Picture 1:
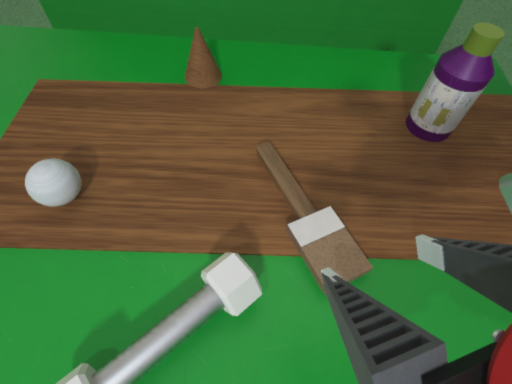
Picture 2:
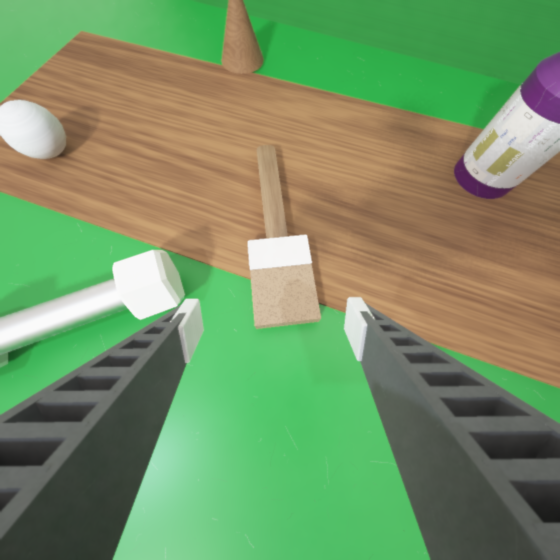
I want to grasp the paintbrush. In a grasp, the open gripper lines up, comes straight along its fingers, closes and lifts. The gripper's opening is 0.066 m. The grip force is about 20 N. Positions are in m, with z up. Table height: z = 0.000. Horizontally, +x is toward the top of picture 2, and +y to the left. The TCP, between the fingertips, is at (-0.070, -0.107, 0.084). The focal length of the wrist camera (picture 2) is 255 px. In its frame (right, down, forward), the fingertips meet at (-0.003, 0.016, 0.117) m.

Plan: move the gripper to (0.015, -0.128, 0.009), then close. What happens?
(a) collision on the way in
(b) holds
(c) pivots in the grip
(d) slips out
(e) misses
a
